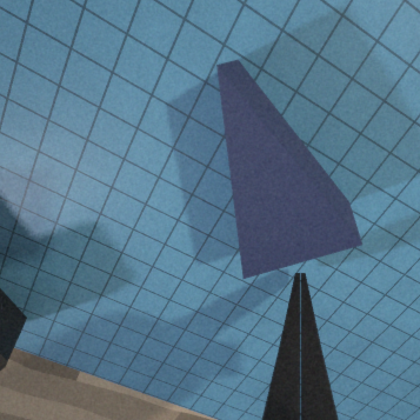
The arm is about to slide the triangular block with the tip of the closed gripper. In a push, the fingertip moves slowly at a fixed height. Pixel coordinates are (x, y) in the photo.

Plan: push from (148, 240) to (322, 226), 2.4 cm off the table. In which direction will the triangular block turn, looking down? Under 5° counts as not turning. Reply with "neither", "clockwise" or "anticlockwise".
anticlockwise
